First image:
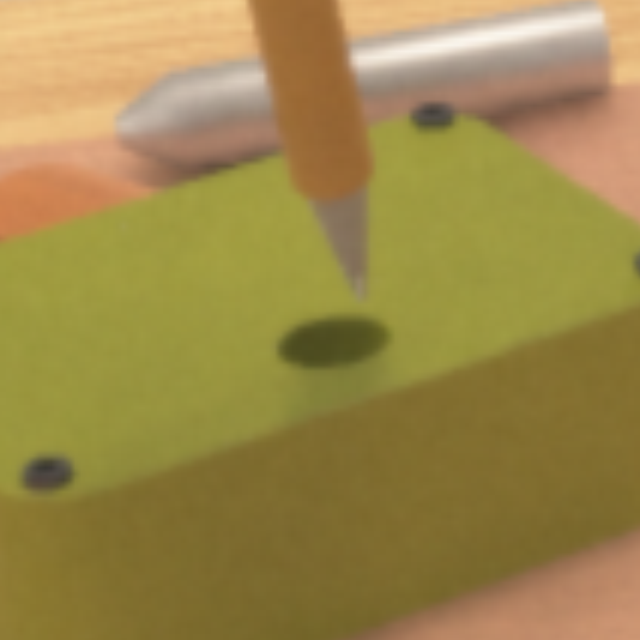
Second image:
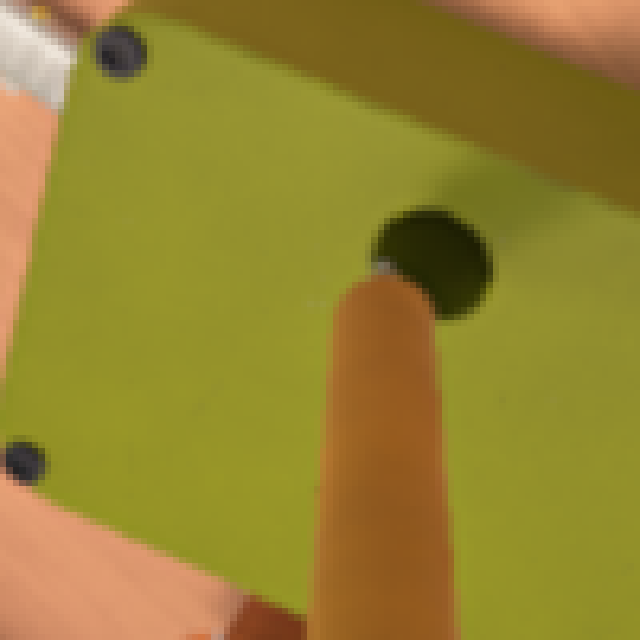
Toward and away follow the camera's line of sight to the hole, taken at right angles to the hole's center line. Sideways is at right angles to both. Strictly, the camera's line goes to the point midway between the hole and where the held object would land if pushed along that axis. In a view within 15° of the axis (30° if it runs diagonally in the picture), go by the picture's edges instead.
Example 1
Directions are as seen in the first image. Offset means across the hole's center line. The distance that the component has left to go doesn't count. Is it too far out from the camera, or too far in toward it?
Too far out from the camera, 2 mm.

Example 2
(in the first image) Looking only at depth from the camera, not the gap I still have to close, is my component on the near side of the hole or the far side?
It's on the far side.

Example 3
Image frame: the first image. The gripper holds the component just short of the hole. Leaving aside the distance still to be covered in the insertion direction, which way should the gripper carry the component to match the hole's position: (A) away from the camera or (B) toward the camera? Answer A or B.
B

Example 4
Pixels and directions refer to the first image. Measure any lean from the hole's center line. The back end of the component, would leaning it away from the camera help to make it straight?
Yes

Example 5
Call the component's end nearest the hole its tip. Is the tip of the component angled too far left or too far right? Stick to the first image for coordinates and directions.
Too far right

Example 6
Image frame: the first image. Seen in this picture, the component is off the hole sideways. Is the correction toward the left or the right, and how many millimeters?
Toward the left, 4 mm

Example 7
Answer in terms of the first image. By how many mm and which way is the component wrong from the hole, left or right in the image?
4 mm right
